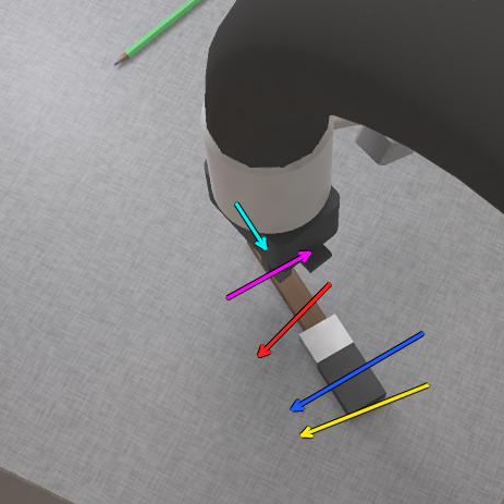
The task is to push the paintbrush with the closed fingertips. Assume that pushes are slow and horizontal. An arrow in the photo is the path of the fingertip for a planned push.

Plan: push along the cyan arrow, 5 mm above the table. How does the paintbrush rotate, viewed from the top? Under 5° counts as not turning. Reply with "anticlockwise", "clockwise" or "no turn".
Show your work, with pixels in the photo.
The push goes from (236, 204) to (265, 248).
In the photo, it goes mostly down.
The center of mass is at (315, 324).
The push's line passes through the center of mass.
Pushing down, through the center of mass, slides it with almost no turn.
Answer: no turn
